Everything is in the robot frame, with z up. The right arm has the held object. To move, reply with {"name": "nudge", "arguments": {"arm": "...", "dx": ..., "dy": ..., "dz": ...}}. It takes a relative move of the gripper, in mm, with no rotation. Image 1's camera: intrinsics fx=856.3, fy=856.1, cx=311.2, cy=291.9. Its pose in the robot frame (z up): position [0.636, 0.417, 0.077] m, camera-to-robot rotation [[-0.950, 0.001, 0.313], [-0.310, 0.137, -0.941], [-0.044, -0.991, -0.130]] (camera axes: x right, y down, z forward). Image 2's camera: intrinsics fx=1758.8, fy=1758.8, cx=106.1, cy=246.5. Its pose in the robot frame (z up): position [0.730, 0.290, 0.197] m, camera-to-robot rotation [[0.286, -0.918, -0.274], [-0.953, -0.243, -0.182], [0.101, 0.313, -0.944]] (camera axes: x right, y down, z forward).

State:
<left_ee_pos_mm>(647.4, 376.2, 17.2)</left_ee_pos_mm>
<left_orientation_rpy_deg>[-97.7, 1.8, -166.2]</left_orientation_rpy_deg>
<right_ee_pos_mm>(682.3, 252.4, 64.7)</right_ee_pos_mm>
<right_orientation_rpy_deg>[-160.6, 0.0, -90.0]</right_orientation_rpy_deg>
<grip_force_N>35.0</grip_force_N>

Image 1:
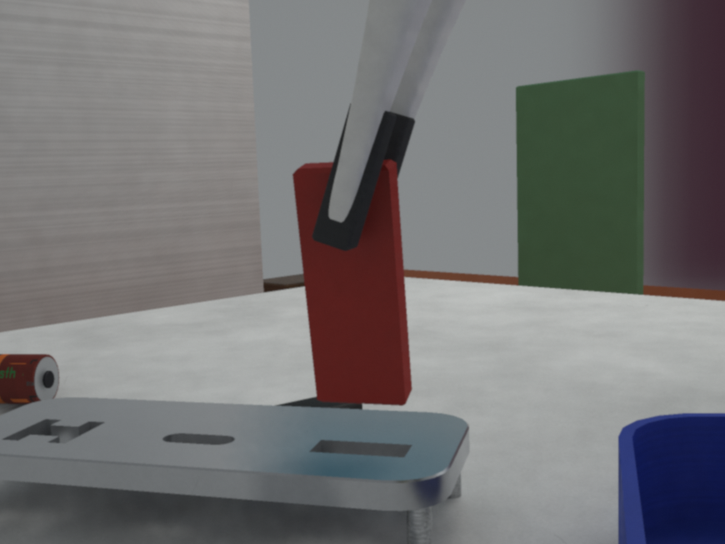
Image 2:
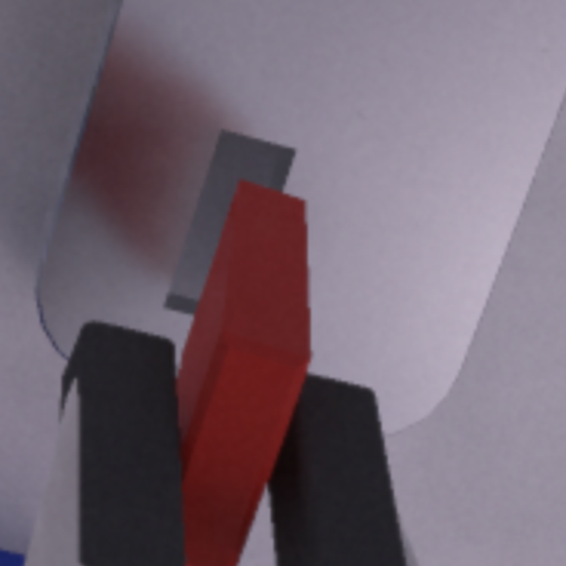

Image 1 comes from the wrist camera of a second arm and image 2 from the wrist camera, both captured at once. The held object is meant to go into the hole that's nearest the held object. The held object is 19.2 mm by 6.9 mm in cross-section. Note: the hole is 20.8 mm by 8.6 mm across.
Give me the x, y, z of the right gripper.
(682.3, 252.4, 64.7)
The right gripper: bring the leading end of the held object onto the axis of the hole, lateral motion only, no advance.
{"name": "nudge", "arguments": {"arm": "right", "dx": 1.3, "dy": 0.0, "dz": 0.0}}
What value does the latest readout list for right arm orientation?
[-160.6, 0.0, -90.0]
